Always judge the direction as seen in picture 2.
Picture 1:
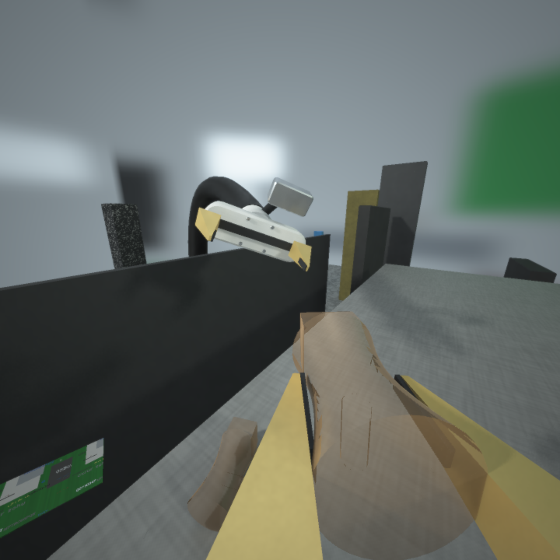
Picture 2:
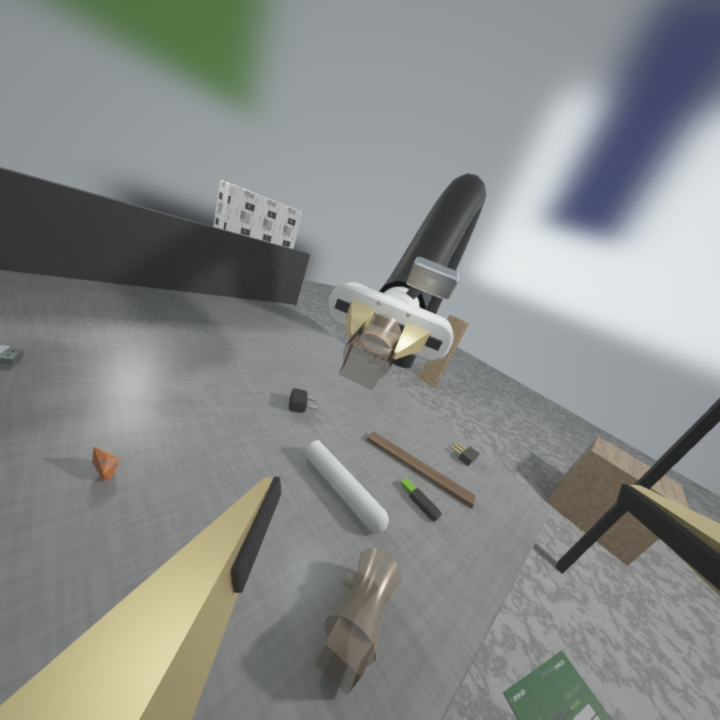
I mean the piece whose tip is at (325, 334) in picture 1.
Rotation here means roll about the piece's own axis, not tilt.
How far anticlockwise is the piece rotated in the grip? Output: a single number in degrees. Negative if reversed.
-2

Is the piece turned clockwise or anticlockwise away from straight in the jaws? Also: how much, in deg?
Clockwise, 2°

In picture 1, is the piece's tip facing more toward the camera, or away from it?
Away
